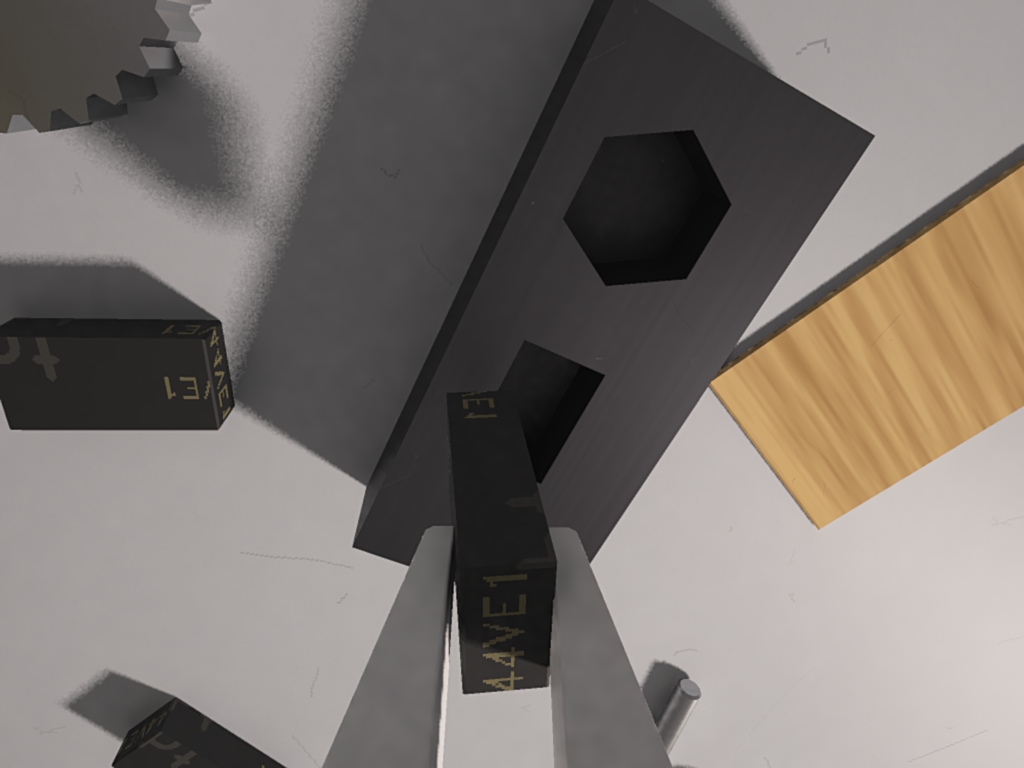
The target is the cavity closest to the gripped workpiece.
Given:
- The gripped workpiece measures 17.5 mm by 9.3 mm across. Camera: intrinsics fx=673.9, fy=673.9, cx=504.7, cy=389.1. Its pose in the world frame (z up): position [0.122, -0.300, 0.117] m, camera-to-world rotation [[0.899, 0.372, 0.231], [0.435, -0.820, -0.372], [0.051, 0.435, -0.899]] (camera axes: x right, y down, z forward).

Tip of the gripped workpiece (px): (479, 442)
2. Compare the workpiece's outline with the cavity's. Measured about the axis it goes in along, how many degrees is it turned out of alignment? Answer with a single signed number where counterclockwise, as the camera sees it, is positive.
+25 degrees
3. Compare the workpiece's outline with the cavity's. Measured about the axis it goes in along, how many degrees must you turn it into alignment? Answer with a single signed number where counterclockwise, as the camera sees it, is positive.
-25 degrees
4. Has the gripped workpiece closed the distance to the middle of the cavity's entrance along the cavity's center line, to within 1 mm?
No
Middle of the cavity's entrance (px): (533, 415)
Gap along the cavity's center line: 1.14 cm
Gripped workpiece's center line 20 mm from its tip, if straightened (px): (482, 526)
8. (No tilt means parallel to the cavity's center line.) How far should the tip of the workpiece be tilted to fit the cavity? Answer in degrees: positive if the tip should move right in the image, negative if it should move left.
+3°
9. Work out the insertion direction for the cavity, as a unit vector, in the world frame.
[0.00, 0.00, -1.00]
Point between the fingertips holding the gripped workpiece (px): (500, 541)
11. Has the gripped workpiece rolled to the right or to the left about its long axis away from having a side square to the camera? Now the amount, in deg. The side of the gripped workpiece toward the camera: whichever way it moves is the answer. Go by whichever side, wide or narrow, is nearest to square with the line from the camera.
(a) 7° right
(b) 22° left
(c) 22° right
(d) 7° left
a
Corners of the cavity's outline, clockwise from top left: (524, 339), (605, 375), (541, 484), (464, 454)
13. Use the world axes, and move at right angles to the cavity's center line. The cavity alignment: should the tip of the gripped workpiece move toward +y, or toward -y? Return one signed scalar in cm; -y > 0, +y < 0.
-0.23
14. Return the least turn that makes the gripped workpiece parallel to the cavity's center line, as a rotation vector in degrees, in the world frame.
[0, -4, 0]
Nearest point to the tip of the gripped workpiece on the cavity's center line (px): (539, 451)
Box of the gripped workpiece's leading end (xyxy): [446, 388, 511, 492]
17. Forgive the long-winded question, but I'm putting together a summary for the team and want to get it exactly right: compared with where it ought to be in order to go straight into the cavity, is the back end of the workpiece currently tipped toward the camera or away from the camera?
Away
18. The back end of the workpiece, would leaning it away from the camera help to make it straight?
No
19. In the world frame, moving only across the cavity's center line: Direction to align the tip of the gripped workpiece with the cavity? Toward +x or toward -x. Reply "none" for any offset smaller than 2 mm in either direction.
+x
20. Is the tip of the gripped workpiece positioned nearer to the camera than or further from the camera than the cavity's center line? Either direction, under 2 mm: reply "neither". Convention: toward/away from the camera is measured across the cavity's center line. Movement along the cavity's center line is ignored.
Nearer
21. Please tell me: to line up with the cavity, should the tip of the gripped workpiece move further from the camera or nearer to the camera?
Further
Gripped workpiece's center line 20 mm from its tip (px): (492, 530)
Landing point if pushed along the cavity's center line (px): (478, 407)
